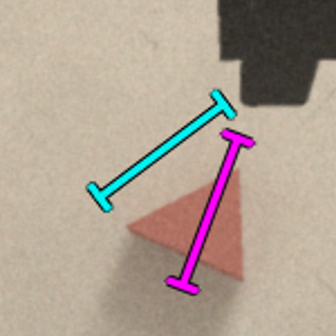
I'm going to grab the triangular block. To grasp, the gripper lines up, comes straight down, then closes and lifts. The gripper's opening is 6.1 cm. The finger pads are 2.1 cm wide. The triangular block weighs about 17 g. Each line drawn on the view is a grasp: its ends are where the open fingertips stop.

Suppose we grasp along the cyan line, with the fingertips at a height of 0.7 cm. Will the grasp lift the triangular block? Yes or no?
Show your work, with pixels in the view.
Open fingertips: [99, 197] and [223, 104]
Way in: clear.
Between the pads: nothing. They close 0.7 cm to the side of it.
Answer: No
